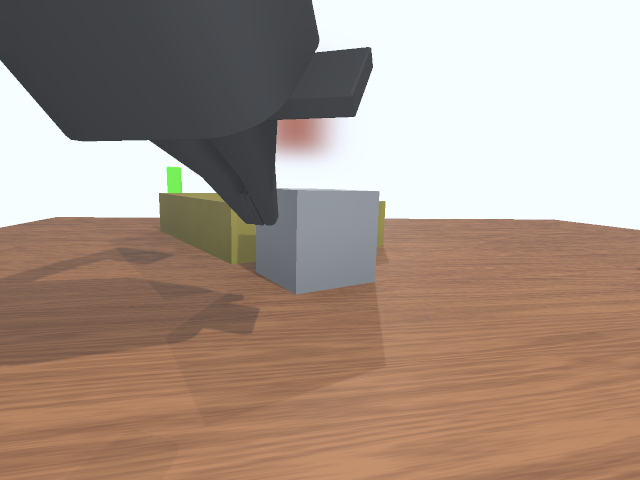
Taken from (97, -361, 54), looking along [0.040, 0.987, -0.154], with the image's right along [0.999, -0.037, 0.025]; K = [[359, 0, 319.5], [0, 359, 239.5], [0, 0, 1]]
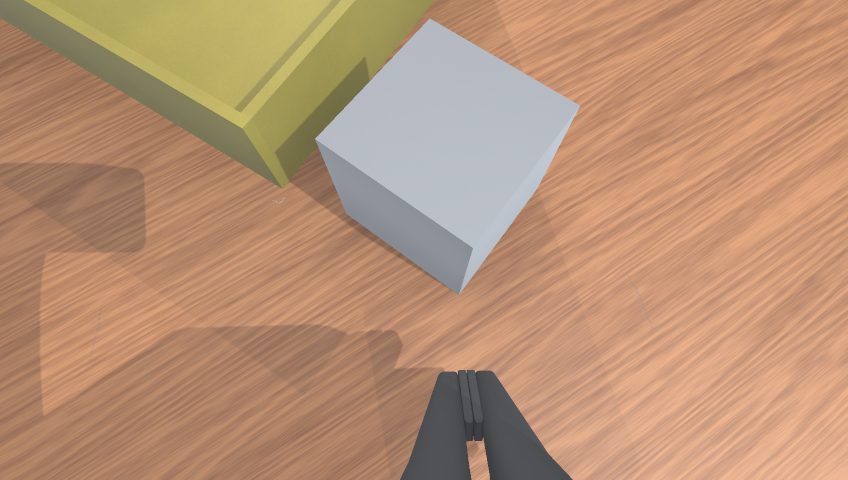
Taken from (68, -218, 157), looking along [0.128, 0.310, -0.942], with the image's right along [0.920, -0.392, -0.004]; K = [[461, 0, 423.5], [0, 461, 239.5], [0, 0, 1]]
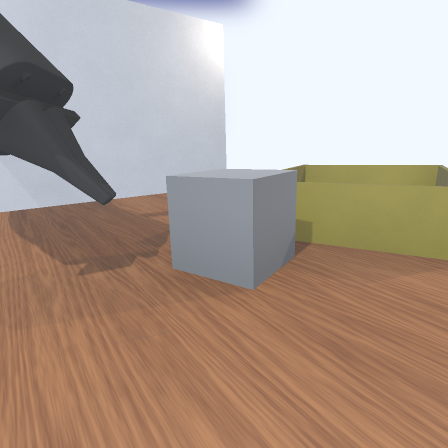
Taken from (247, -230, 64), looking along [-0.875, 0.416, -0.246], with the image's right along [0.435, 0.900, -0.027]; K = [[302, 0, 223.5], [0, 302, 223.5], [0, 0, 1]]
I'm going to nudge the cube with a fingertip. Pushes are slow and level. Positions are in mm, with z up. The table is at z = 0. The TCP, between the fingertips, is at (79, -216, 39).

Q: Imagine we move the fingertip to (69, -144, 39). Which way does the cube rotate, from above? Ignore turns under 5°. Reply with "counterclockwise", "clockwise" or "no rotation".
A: clockwise

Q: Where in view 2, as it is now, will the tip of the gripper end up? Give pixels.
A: (330, 155)

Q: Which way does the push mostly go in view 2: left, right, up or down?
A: up

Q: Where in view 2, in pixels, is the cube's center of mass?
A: (445, 167)

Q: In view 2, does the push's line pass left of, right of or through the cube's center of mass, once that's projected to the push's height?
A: Left of it

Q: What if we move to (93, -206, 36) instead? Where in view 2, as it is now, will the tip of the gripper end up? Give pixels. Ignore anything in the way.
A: (496, 321)

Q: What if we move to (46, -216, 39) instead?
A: (336, 437)

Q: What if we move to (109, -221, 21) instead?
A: (561, 358)

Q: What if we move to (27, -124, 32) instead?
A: (184, 163)

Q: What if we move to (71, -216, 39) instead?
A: (434, 393)
